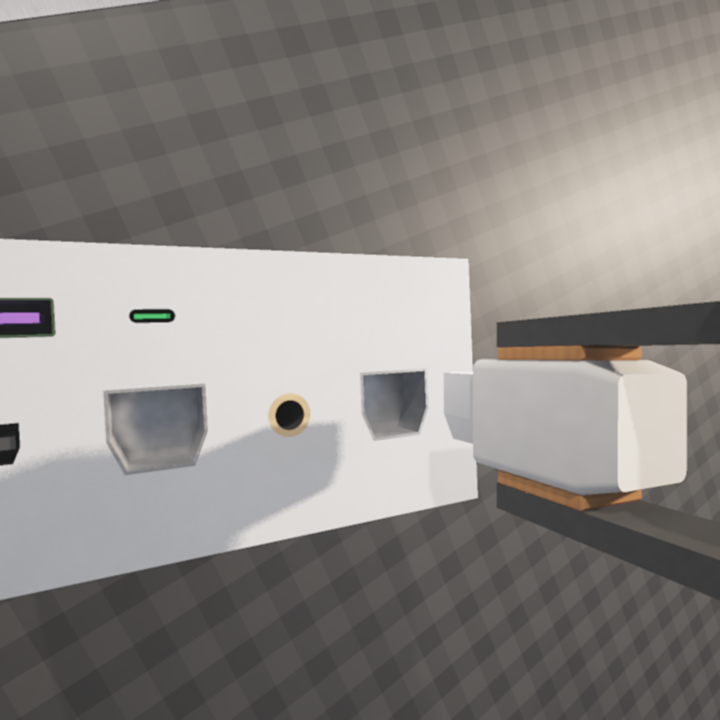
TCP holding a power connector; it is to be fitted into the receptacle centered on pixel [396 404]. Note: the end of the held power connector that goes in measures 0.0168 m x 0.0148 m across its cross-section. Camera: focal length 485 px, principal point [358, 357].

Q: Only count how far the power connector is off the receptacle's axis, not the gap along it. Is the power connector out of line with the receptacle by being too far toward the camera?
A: No

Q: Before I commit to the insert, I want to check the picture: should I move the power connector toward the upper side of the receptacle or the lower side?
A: Move it toward the lower side in the picture.

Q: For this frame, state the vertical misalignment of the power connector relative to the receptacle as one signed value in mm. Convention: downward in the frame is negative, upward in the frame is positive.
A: +2.8 mm

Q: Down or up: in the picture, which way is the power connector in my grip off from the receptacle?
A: up

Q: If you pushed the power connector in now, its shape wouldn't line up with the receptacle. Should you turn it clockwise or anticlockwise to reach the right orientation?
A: Turn it anticlockwise.

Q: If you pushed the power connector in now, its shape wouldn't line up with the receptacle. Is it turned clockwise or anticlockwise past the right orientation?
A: It's turned clockwise past it.

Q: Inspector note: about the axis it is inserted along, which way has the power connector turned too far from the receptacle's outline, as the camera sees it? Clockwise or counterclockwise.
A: clockwise
